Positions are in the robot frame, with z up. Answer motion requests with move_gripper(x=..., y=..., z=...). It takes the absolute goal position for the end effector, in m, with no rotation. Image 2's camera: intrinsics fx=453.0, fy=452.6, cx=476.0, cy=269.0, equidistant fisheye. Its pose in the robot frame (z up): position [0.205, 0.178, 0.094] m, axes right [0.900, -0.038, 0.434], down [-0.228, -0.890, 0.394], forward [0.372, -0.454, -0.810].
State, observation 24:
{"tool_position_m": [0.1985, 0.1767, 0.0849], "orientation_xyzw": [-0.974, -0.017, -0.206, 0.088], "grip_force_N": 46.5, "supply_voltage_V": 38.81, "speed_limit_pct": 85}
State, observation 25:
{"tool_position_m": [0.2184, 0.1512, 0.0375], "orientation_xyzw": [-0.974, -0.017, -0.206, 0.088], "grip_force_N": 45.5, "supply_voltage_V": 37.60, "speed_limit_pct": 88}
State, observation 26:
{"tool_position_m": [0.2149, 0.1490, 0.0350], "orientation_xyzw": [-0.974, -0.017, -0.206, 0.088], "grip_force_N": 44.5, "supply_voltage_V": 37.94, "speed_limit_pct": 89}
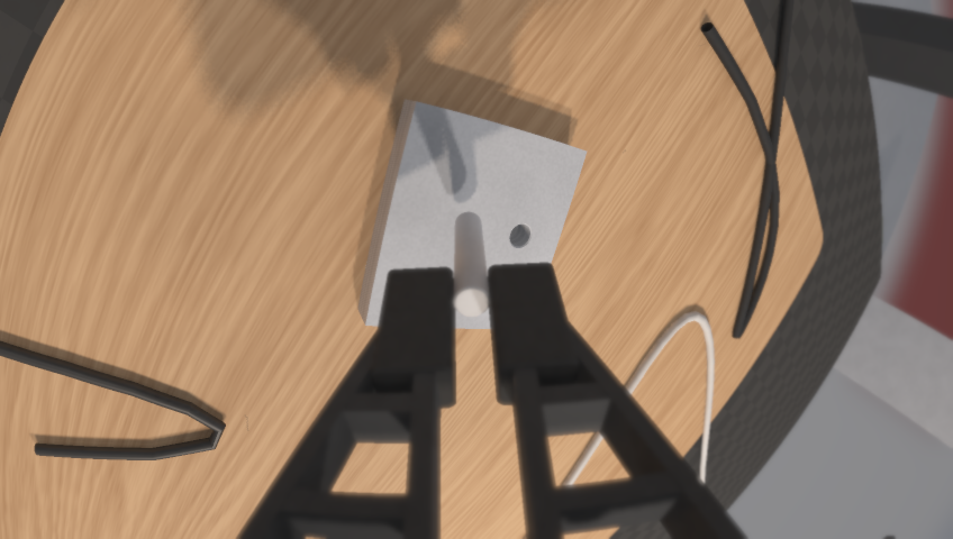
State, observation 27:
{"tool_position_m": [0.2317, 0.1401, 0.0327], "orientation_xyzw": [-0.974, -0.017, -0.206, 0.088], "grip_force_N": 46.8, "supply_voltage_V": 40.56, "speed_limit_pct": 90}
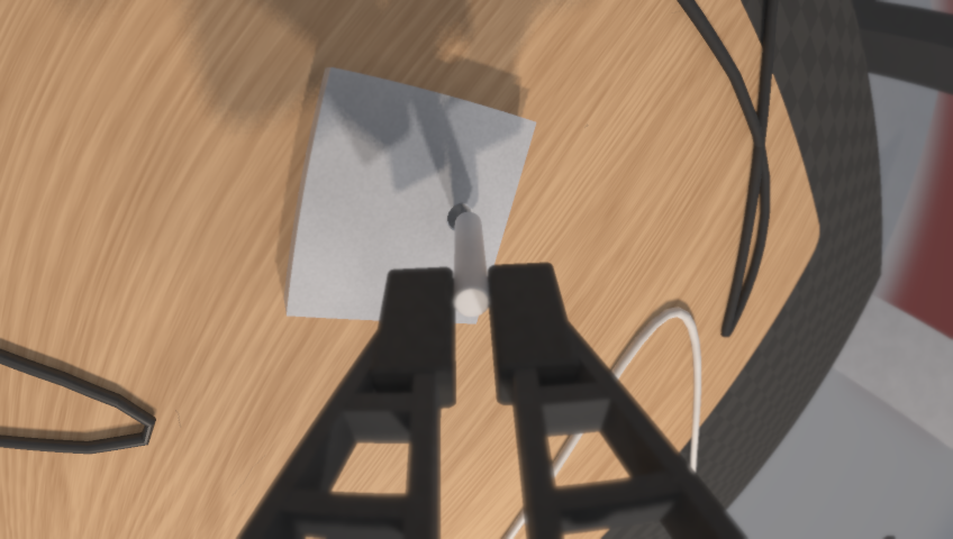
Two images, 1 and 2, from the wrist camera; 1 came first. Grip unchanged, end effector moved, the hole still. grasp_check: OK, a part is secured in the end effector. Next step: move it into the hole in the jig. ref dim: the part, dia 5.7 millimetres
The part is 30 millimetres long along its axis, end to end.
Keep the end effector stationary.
move_gripper(x=0.2317, y=0.1401, z=0.0327)

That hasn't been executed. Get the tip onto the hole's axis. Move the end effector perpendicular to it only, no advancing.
move_gripper(x=0.2317, y=0.1402, z=0.0327)

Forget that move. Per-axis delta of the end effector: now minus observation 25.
[0.0133, -0.0111, -0.0048]
